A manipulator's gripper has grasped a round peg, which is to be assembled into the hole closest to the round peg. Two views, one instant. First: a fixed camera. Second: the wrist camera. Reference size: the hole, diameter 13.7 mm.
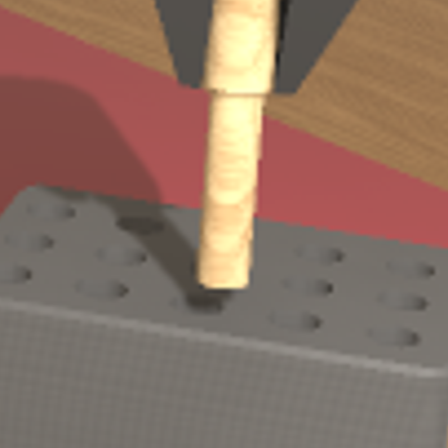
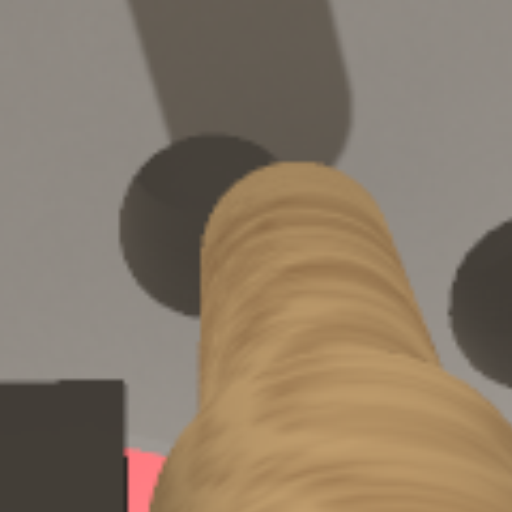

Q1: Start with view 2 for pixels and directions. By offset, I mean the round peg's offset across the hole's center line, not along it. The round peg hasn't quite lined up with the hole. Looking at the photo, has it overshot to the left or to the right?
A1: It has overshot to the right.

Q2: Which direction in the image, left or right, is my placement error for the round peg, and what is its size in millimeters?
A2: Right, 5.5 mm

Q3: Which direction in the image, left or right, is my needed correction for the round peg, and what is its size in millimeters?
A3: Left, 5.5 mm

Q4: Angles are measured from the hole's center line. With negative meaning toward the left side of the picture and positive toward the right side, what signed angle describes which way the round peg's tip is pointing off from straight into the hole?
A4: +2°

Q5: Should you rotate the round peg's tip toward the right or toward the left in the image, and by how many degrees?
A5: Toward the left, 2°
